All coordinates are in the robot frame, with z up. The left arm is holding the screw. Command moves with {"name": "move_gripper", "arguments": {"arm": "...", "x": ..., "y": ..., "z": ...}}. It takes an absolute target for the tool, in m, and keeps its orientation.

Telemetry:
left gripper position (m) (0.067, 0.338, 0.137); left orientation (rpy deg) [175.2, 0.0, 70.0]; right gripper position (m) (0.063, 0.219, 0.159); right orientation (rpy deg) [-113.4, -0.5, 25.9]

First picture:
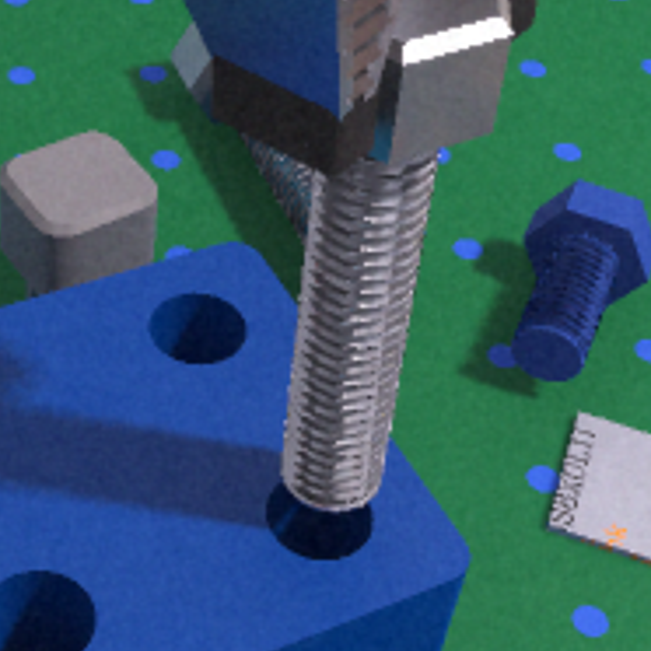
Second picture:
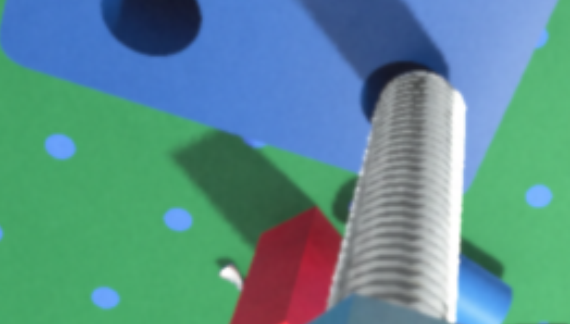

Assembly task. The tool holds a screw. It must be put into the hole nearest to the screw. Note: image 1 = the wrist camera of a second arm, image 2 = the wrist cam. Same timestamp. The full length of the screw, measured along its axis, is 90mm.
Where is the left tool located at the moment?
(0.067, 0.338, 0.137)
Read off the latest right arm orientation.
[-113.4, -0.5, 25.9]
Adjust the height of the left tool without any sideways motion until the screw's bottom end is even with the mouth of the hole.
{"name": "move_gripper", "arguments": {"arm": "left", "x": 0.067, "y": 0.338, "z": 0.131}}
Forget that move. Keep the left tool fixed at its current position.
{"name": "move_gripper", "arguments": {"arm": "left", "x": 0.067, "y": 0.338, "z": 0.137}}
